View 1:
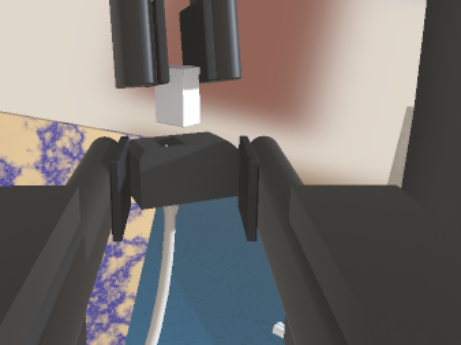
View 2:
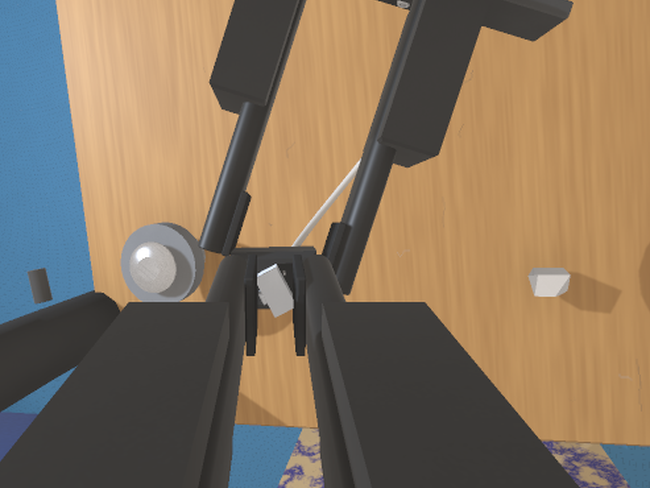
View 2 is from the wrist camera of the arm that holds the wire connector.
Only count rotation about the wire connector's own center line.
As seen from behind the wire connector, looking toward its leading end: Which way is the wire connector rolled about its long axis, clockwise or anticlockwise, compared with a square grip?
Anticlockwise
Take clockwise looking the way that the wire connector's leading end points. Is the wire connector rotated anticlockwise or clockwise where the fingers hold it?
Anticlockwise
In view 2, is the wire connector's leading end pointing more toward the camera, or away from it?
Away
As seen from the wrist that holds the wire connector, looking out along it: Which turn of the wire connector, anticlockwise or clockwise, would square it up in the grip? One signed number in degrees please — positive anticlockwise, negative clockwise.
-28
